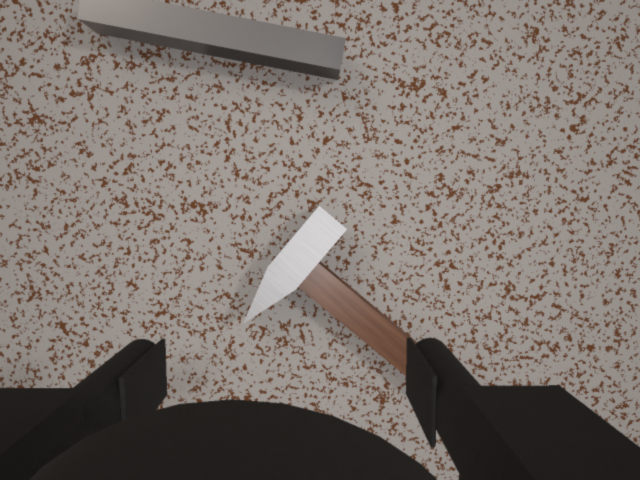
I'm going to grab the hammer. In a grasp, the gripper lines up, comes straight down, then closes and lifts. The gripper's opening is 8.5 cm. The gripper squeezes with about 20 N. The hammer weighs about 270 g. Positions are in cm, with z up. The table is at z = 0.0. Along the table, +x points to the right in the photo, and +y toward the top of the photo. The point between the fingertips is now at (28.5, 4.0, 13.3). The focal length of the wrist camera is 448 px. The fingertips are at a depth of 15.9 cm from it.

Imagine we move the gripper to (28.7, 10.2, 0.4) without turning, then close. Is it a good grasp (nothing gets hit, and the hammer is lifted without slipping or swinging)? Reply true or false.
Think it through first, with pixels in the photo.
Open fingertips: (235, 194) and (370, 193)
Their height above the table: 0.4 cm
Way in: clear.
The fingers overlap it by 1.7 cm from their tips.
They meet a corner or a slope.
That's too steep for friction to hold.
Answer: false
